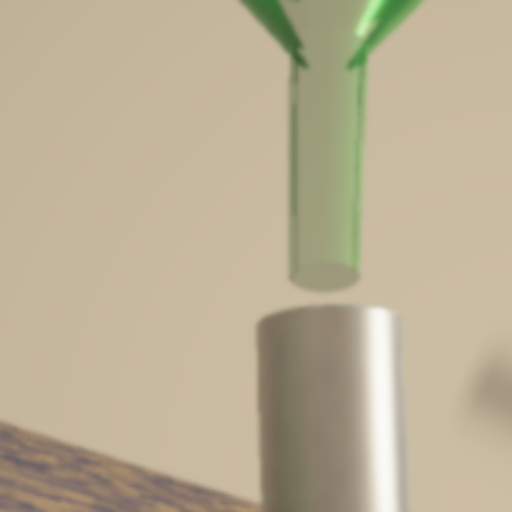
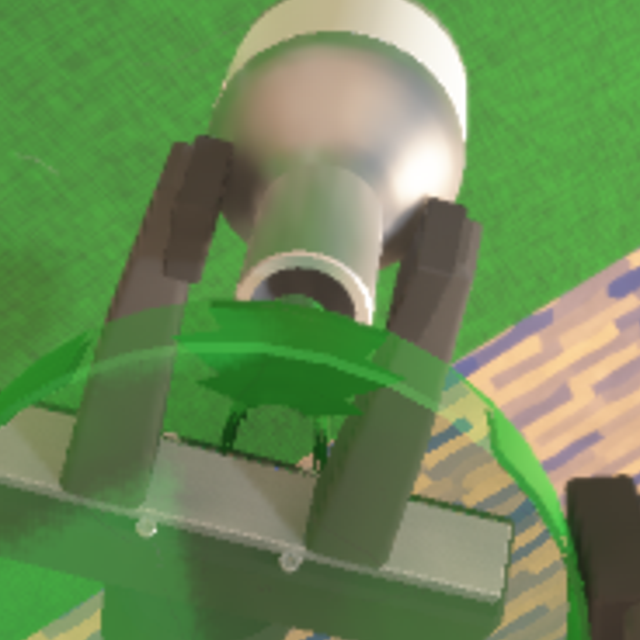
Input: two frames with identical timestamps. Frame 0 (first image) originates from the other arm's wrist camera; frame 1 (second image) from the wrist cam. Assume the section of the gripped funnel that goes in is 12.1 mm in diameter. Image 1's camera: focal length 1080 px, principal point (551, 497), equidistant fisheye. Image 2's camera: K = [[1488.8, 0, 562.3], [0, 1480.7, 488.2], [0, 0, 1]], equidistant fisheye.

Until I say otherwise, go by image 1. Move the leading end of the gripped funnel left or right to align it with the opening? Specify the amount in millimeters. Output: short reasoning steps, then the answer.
Tip at (324, 277), opening at (329, 320)
Gap along the axis ≈ 6.4 mm
Pushed straight in, it lands at (325, 322)
Its miss has a component of 3.9 px left
Scale that way ≈ 7.36 px/mm
Offset = 3.9 / 7.36 = 0.5 mm
=> 0.5 mm right
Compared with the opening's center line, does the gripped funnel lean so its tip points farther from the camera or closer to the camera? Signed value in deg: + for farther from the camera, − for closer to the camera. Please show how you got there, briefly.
Tip at (324, 277)
30 mm back along its center line: (327, 98)
If it were straight, that would be at (324, 77)
The difference has a component of 17.1 px farther from the camera
At about 2.77 px/mm, that's 17.1 / 2.77 = 6.2 mm
Its tail end leans asin(6.2 / 30) = 12° that way, so its tip points closer to the camera
=> -12
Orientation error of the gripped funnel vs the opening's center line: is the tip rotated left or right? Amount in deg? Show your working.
Tip at (324, 277)
30 mm back along its center line: (327, 98)
If it were straight, that would be at (324, 77)
The difference has a component of 3.8 px right
At about 6.81 px/mm, that's 3.8 / 6.81 = 0.6 mm
Its tail end leans asin(0.6 / 30) = 1° that way, so its tip points left
=> 1° left
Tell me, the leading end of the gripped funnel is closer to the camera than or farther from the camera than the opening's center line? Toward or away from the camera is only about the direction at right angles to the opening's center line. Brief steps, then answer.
Image 1: tip at (324, 277), opening at (329, 320)
Image 2: tip at (294, 327), opening at (301, 314)
Let g be the gap along the axis, d the offset away from image 1's camera, and s the offset to the right in image 1
s ≈ -0.5 mm
In image 1 it looks 5.9 mm out along the axis: 0.98 g - 0.21 d = 5.9
In image 2 it looks 2.0 mm out along the axis: 0.52 g - 0.85 d - 0.04 s = 2.0
Solving: g = 6.4 mm, d = 1.6 mm
=> Farther
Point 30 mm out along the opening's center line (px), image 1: (327, 113)
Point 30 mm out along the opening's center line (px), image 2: (277, 439)
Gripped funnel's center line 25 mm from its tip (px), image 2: (282, 398)
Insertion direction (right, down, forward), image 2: [-0.04, -0.61, 0.79]
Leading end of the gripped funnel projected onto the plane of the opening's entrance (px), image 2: (299, 304)
